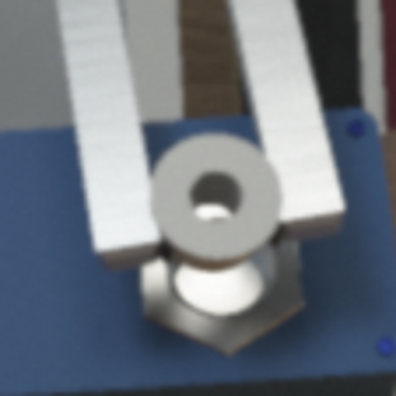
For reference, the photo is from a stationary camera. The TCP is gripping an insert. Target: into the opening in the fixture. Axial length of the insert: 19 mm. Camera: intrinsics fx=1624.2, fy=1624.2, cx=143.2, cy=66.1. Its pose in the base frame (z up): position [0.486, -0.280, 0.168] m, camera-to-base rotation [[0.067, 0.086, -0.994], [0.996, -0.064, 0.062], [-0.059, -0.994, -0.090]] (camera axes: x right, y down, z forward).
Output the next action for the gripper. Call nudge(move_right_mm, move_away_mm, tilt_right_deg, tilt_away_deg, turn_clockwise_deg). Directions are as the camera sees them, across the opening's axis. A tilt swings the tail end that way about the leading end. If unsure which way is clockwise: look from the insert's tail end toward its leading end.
nudge(2.7, 0.3, -2, 1, 0)
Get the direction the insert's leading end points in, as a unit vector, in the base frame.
[-0.84, 0.00, -0.54]
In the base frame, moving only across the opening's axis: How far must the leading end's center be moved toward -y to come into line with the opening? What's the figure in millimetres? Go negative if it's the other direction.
-2.7
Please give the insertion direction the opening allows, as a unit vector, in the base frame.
[-0.83, 0.03, -0.56]
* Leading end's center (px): (210, 229)
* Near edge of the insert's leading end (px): (207, 274)
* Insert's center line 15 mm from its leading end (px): (215, 202)
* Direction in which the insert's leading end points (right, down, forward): [-0.02, 0.46, 0.89]
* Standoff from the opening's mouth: 21.4 mm
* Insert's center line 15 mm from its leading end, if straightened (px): (212, 201)
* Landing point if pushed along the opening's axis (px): (208, 266)
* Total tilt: 2.3°
